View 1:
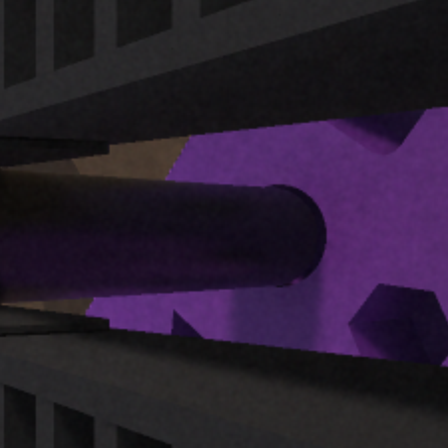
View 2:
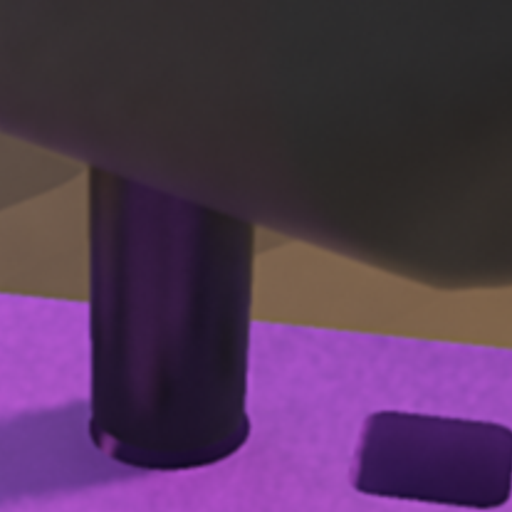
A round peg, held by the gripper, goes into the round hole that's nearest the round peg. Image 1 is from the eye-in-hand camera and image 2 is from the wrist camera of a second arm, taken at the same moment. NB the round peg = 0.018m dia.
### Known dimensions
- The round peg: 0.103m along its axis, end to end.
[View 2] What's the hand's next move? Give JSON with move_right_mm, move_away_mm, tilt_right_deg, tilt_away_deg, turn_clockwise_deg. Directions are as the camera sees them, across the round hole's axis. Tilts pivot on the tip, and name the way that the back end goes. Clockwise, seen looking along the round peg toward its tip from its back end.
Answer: {"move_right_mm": 0.2, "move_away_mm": 0.3, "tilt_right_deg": -1, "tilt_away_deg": 3, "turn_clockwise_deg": 0}
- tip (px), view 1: (269, 237)
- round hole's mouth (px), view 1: (277, 235)
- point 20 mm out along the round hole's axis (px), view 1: (213, 235)
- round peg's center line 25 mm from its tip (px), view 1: (193, 236)
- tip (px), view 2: (168, 405)
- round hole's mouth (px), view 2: (169, 425)
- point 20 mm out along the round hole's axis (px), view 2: (168, 271)
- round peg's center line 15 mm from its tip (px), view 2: (170, 293)
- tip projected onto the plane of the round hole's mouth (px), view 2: (168, 426)
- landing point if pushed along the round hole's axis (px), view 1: (278, 237)
